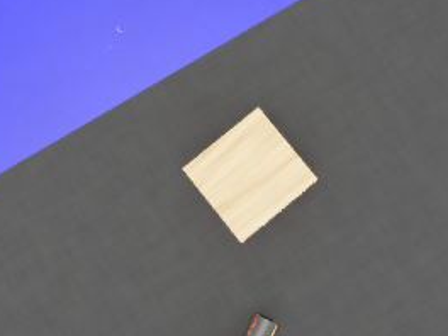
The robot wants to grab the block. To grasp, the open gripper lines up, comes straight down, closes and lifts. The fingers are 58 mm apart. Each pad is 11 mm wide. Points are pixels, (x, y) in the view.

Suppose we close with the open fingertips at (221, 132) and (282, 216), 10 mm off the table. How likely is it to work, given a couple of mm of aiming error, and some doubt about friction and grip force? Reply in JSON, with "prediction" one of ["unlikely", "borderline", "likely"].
{"prediction": "likely"}
